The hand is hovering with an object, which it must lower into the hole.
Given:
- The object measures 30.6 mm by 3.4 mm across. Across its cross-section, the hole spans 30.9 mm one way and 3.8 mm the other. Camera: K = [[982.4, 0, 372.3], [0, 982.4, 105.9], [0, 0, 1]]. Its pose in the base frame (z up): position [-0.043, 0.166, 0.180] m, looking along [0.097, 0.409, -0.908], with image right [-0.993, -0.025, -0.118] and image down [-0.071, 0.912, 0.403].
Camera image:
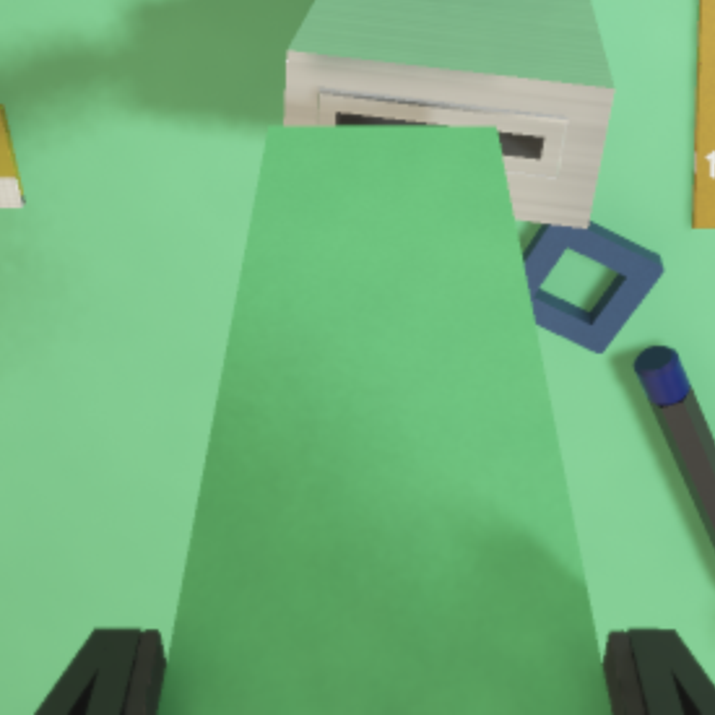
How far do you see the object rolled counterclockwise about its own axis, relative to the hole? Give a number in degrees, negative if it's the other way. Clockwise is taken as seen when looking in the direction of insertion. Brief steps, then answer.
Across its tip, its midline runs from [269, 136] to [495, 135]
Matched to the hole, that would run from [269, 128] to [494, 143]
So it's rolled about 5° counterclockwise
=> +5

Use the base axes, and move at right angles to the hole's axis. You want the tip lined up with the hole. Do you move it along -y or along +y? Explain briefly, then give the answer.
Move right ≈ 7.8 mm, along [-0.99, 0.13, 0.00]
Move farther from the camera ≈ 4.4 mm, along [0.13, 0.99, 0.00]
y: 7.8 × 0.13 + 4.4 × 0.99 = 5.4 mm
=> +y

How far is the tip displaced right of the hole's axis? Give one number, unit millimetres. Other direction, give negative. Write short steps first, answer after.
Tip at [382, 136], hole at [438, 135]
Gap along the axis ≈ 12.4 mm
Pushed straight in, it lands at [391, 99]
Its miss has a component of 52.8 px left
Scale that way ≈ 6.79 px/mm
Offset = 52.8 / 6.79 = 7.8 mm
=> -7.8

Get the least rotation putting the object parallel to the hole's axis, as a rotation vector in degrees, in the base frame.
[6, 7, 0]

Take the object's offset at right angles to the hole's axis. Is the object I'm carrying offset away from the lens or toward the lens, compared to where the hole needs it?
It's offset toward the lens.

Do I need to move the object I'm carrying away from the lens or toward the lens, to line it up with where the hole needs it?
I need to move it away from the lens.

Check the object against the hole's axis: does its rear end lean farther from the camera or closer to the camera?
farther

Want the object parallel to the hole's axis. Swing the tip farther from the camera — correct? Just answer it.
yes

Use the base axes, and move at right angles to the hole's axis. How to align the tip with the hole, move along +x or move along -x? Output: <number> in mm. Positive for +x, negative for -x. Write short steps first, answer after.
Move right ≈ 7.8 mm, along [-0.99, 0.13, 0.00]
Move farther from the camera ≈ 4.4 mm, along [0.13, 0.99, 0.00]
x: 7.8 × -0.99 + 4.4 × 0.13 = -7.2 mm
=> -7.2

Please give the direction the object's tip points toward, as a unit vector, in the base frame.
[0.11, -0.11, -0.99]
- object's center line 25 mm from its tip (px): [382, 252]
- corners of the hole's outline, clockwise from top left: [336, 111], [544, 137], [541, 159], [334, 134]
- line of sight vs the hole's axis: 26°
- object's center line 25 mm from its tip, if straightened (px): [358, 232]
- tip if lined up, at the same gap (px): [433, 174]
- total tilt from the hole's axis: 9°
